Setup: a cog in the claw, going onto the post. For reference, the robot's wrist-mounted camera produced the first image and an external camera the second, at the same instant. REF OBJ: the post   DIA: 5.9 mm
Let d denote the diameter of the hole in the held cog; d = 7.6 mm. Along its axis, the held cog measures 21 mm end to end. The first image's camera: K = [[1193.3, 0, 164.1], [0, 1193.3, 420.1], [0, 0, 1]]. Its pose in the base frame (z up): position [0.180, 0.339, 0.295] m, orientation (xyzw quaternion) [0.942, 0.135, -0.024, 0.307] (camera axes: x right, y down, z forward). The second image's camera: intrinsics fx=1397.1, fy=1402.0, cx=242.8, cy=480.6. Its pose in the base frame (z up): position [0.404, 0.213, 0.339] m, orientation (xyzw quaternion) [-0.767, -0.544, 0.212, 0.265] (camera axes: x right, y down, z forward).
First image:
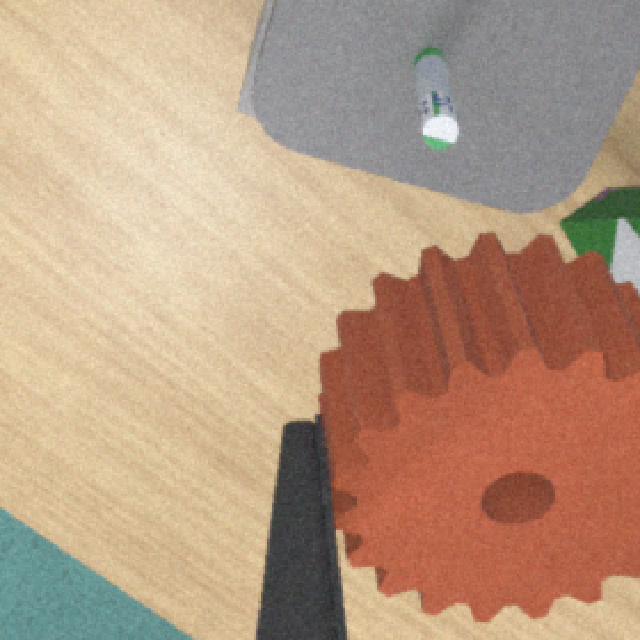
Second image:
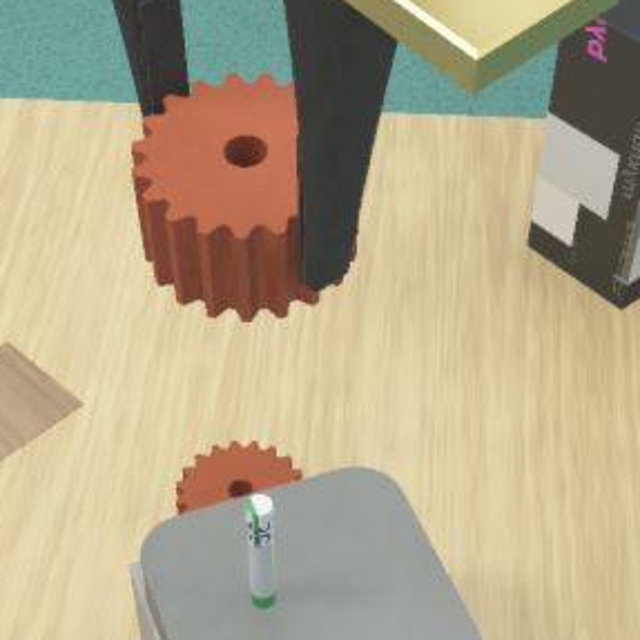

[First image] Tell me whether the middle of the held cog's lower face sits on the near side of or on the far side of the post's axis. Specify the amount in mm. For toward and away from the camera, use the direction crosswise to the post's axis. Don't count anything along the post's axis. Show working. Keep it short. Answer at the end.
The first image: leading end at (482,374), post at (440,132)
The second image: leading end at (250,238), post at (259,505)
Let g be the gap along the axis, d the offset away from the first image's camera, and s the offset to the right in the first image
s ≈ 0.5 mm
In the first image it looks 28.3 mm out along the axis: 0.37 g + 0.93 d = 28.3
In the second image it looks 47.7 mm out along the axis: 0.62 g - 0.57 d - 0.53 s = 47.7
Solving: g = 77.1 mm, d = -0.3 mm
Answer: near side, 0.3 mm
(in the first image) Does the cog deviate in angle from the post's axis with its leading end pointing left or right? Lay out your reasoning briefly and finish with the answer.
Leading end at (482,374)
20 mm back along its center line: (515,491)
If it were straight, that would be at (498,479)
The difference has a component of 15.0 px right
At about 9.98 px/mm, that's 15.0 / 9.98 = 1.5 mm
Its tail end leans asin(1.5 / 20) = 4° that way, so its leading end points left
Answer: left
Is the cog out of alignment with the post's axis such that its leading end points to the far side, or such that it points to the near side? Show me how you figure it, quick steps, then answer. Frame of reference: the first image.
If it were straight, the cog would be seen about 33° from end-on
It's seen about 39° from end-on
Its tail end leans 39 - 33 = 6° to the far side, so its leading end points to the near side
Answer: near side
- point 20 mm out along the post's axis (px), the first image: (447,180)
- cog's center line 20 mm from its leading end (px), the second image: (245,156)
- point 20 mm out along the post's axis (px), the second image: (256,445)
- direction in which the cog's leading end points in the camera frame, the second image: [0.05, 0.54, 0.84]
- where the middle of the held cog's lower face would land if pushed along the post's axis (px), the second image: (261,505)
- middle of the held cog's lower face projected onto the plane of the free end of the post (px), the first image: (442,129)
